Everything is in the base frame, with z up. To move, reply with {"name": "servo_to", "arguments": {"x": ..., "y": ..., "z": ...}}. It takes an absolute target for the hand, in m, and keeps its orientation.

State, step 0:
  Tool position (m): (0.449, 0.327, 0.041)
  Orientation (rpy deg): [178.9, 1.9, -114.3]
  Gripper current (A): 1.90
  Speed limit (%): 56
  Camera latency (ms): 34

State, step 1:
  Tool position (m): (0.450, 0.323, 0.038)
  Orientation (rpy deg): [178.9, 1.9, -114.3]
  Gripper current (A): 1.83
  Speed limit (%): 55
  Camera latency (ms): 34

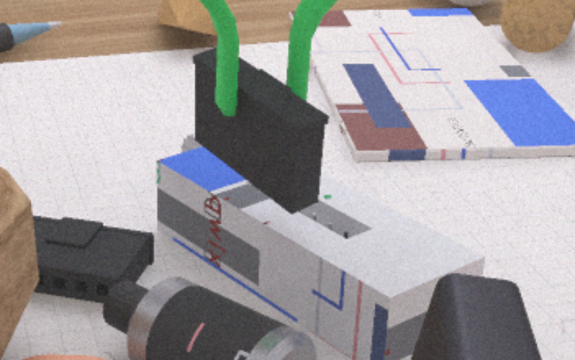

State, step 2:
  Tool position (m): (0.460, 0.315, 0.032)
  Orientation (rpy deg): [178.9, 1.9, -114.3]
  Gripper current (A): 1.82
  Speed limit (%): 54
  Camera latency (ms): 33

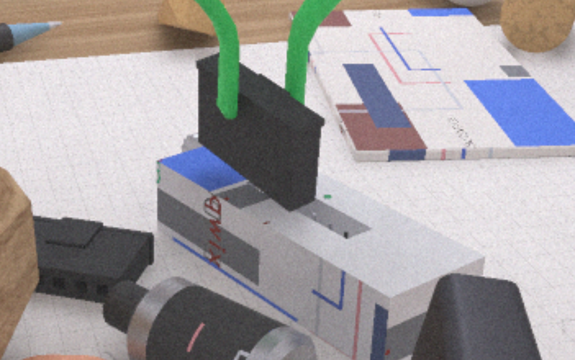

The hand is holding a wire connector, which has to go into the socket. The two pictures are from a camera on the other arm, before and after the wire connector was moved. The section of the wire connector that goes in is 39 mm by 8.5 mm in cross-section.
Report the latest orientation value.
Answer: [178.9, 1.9, -114.3]

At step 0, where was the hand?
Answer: (0.449, 0.327, 0.041)

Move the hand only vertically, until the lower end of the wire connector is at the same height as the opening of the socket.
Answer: {"name": "servo_to", "arguments": {"x": 0.460, "y": 0.315, "z": 0.027}}

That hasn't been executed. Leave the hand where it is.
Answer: {"name": "servo_to", "arguments": {"x": 0.460, "y": 0.315, "z": 0.032}}
